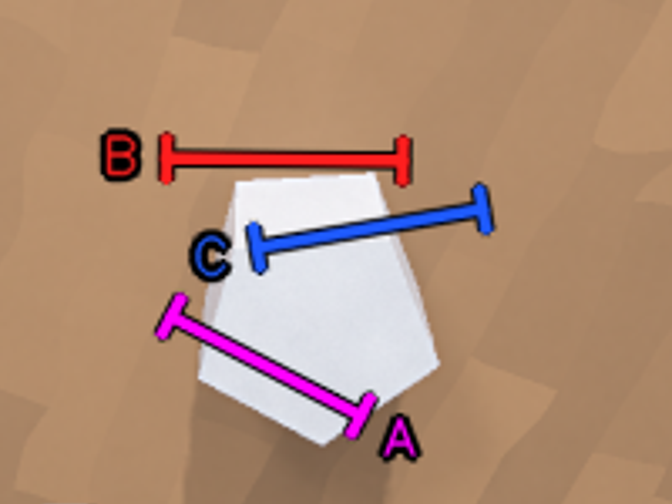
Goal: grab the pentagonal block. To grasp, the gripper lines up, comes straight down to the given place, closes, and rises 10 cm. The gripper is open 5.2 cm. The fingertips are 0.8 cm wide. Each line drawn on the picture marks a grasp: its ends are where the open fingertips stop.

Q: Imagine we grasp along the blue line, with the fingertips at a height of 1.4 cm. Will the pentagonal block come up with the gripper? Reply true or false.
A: false
